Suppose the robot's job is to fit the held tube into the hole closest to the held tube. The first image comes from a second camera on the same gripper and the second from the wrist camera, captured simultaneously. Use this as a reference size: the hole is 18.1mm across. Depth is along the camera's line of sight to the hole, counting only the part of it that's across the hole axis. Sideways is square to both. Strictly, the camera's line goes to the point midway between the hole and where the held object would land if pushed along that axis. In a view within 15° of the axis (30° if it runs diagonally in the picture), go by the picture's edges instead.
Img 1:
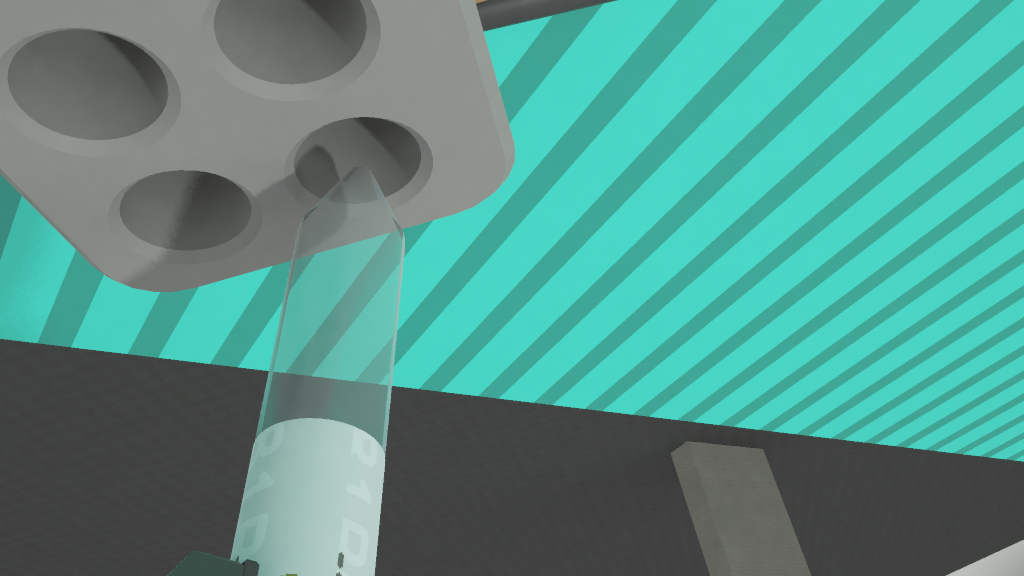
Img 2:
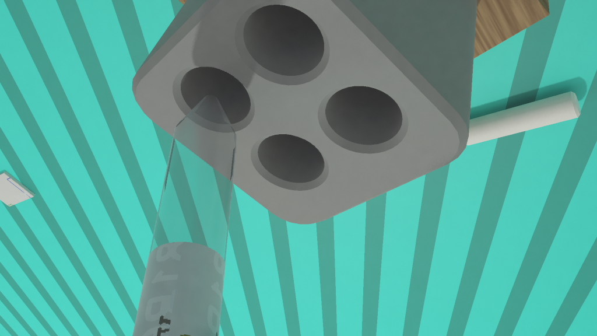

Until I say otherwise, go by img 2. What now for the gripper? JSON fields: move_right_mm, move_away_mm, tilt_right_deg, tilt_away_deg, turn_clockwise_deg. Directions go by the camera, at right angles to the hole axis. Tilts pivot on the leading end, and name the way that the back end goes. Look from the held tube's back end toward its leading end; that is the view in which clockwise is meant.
{"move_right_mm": 0.5, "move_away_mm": 0.2, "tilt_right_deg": -13, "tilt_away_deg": 6, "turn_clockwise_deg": 0}
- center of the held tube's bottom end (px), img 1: [360, 176]
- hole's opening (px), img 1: [359, 170]
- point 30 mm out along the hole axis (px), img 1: [387, 349]
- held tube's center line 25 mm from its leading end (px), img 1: [341, 308]
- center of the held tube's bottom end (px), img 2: [210, 100]
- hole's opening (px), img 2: [213, 100]
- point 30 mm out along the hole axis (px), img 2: [165, 192]
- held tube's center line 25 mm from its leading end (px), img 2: [199, 177]
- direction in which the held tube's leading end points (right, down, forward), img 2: [0.00, -0.74, 0.67]
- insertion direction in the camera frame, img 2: [0.24, -0.72, 0.65]
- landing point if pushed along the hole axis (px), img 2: [211, 99]
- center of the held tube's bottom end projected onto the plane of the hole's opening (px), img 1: [360, 173]
